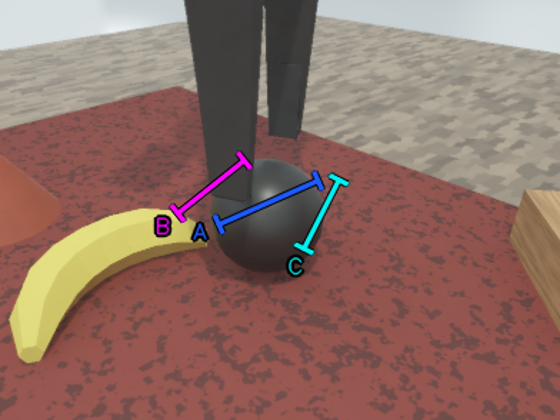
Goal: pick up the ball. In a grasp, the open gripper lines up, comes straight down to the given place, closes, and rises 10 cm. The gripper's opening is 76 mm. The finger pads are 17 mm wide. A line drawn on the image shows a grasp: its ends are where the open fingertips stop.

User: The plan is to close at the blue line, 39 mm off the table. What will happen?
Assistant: It's held firmly, and lifts cleanly.
